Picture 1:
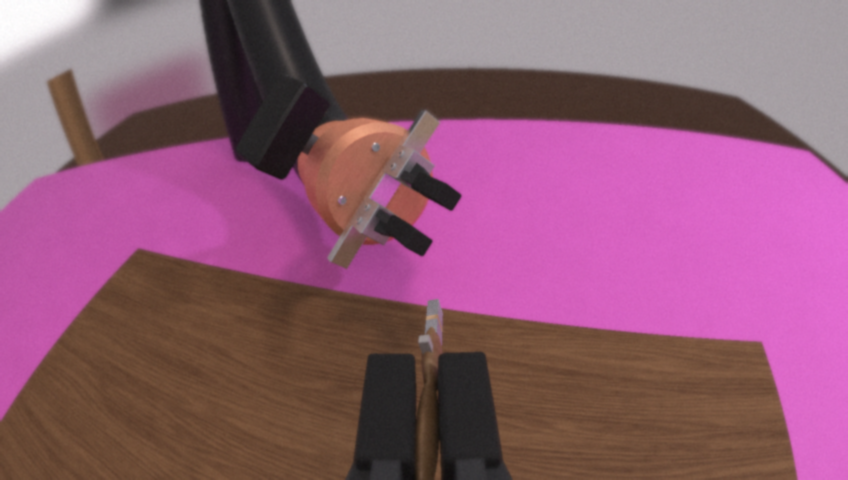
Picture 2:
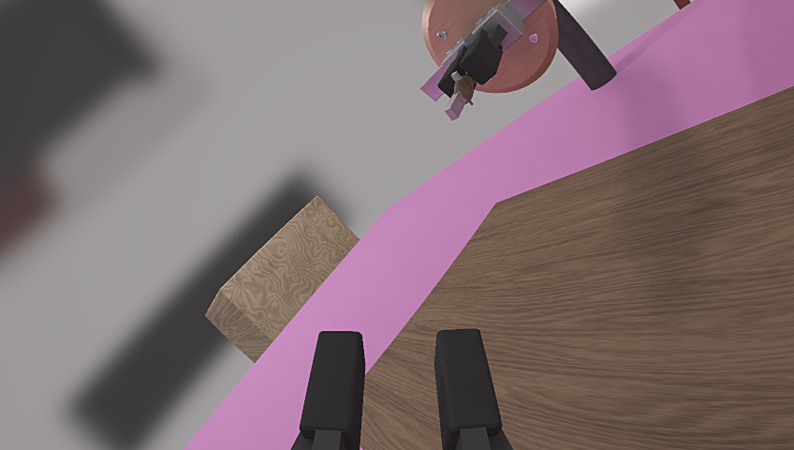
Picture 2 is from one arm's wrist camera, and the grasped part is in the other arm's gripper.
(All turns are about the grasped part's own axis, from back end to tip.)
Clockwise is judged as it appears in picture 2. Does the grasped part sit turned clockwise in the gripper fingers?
Yes

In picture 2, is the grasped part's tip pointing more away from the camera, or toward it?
Toward

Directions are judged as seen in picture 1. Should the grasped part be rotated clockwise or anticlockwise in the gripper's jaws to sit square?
Clockwise

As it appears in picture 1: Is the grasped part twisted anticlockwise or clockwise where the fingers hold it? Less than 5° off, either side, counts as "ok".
Anticlockwise

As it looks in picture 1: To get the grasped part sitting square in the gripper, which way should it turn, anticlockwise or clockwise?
Clockwise
